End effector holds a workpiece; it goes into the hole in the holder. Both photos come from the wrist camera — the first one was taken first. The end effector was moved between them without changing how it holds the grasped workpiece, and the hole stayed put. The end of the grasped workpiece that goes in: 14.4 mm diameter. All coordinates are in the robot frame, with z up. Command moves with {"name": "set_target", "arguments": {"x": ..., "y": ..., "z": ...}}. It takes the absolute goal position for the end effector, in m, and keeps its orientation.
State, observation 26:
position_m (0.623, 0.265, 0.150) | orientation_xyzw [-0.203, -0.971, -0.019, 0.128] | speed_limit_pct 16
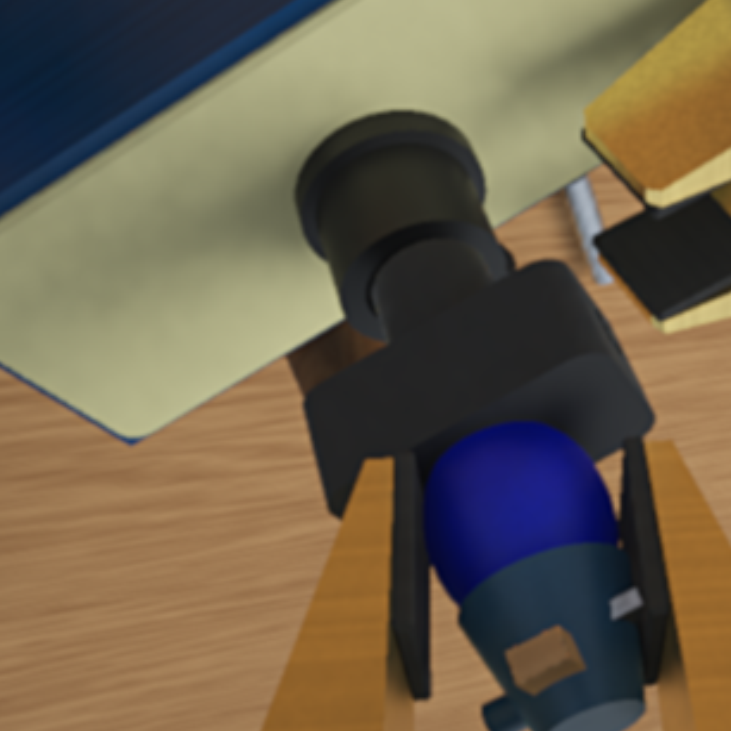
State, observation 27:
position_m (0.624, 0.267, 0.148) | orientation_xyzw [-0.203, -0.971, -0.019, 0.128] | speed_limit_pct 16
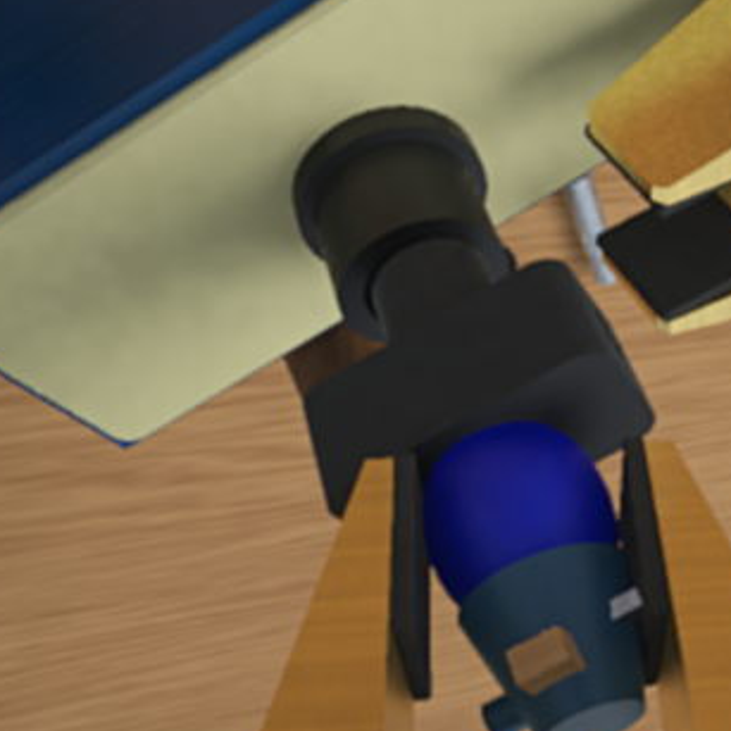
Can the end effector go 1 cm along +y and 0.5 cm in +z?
{"name": "set_target", "arguments": {"x": 0.624, "y": 0.277, "z": 0.153}}
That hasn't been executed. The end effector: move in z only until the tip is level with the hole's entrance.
{"name": "set_target", "arguments": {"x": 0.624, "y": 0.267, "z": 0.147}}
